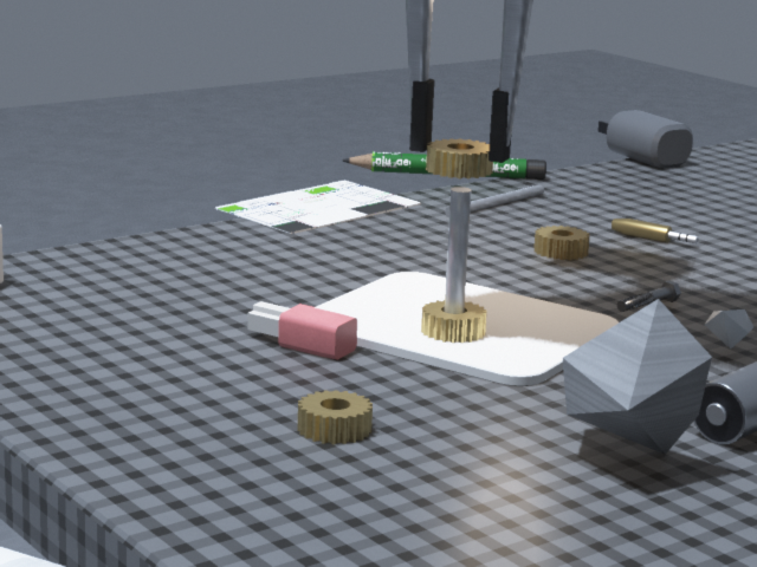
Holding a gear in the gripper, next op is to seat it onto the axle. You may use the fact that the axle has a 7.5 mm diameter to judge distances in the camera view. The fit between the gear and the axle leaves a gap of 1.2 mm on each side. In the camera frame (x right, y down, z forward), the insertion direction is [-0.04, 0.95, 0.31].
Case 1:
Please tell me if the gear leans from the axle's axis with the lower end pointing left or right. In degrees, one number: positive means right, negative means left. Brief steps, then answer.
Lower end at (459, 170)
10 mm back along its center line: (460, 143)
If it were straight, that would be at (460, 143)
The difference has a component of 0.1 px right
At about 2.76 px/mm, that's 0.1 / 2.76 = 0.0 mm
Its tail end leans asin(0.0 / 10) = 0° that way
Answer: 0
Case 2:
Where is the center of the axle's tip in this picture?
(461, 189)
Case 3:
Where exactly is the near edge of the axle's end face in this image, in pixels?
(460, 192)
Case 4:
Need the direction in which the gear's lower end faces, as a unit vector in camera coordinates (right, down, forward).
[-0.04, 0.95, 0.31]
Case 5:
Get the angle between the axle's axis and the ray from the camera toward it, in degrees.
75
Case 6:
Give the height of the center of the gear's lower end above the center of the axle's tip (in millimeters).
7.1
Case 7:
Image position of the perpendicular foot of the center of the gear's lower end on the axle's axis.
(462, 170)
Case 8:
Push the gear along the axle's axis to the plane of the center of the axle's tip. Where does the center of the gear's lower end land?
(458, 189)
